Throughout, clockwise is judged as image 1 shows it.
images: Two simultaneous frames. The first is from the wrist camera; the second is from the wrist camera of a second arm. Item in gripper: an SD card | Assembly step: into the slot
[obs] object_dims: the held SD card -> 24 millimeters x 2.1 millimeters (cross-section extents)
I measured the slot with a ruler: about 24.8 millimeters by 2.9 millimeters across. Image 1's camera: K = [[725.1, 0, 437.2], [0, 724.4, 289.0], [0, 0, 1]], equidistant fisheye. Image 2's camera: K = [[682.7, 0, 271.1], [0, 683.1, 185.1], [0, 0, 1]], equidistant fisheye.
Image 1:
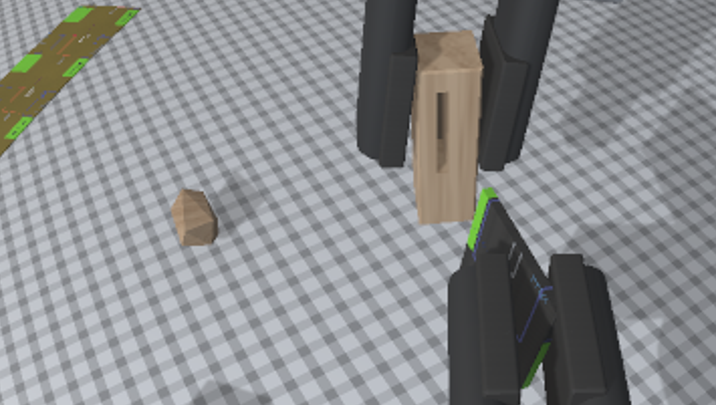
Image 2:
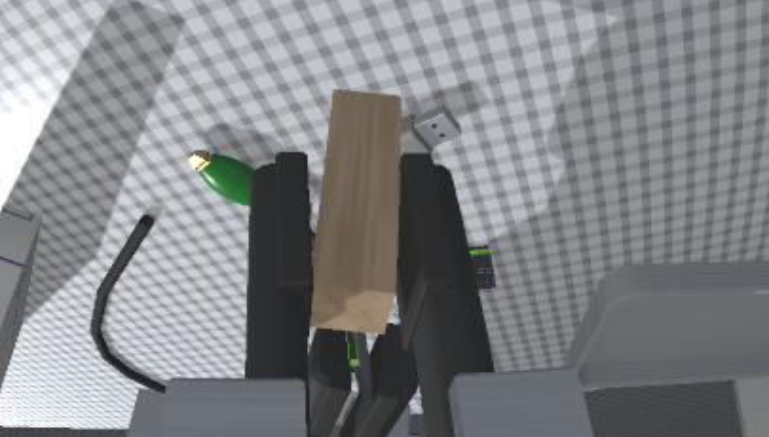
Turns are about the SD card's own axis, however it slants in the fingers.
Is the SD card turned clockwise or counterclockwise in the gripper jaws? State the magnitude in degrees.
clockwise, 11°

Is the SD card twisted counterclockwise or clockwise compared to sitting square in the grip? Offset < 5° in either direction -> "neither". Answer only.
clockwise
